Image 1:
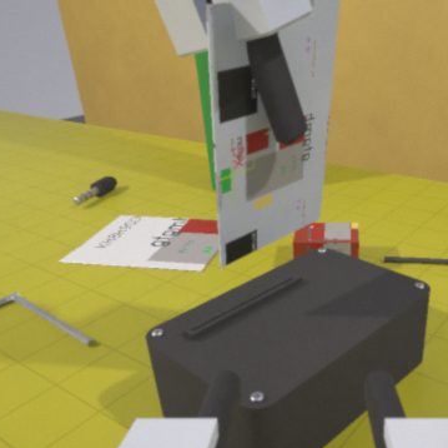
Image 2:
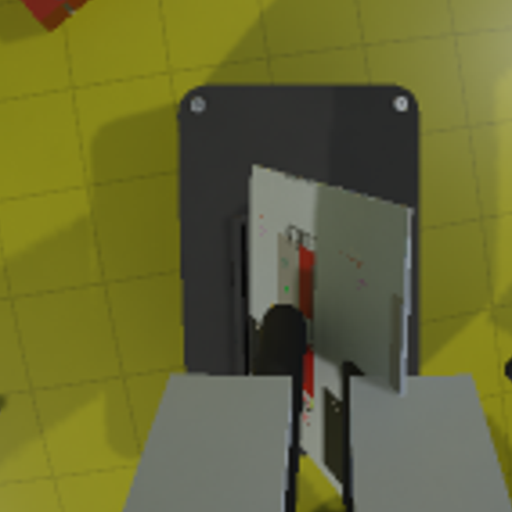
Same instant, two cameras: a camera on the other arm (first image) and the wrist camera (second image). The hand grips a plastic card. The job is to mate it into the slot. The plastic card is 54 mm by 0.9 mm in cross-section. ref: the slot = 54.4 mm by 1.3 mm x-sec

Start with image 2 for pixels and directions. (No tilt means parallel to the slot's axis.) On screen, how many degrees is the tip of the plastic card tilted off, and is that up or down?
3°, up
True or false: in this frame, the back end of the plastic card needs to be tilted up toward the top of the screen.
True
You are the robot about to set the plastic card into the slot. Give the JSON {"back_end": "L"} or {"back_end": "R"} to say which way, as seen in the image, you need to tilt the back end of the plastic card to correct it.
{"back_end": "L"}
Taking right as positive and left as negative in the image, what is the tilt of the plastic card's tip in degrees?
-10°
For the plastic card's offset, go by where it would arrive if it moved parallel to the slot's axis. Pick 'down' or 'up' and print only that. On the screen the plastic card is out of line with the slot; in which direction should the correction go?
down
